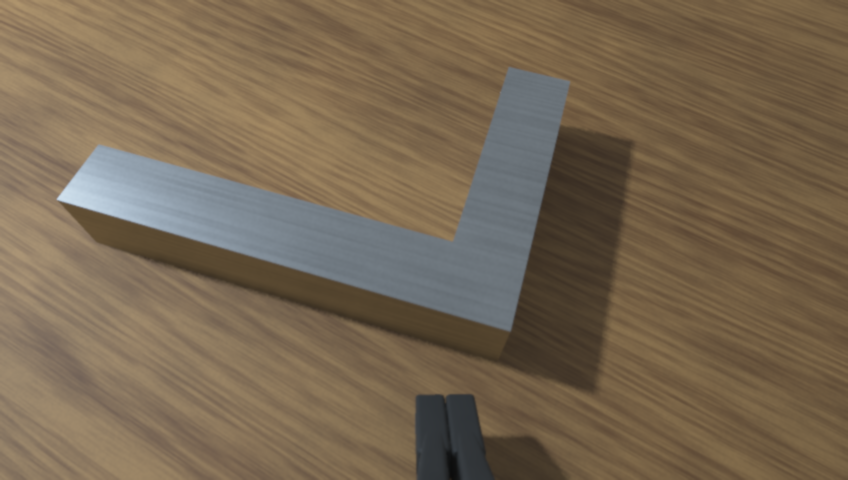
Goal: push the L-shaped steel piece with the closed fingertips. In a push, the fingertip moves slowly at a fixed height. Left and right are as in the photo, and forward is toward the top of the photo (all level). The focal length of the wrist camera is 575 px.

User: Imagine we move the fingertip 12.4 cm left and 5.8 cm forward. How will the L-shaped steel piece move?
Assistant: It slides along with almost no turn.
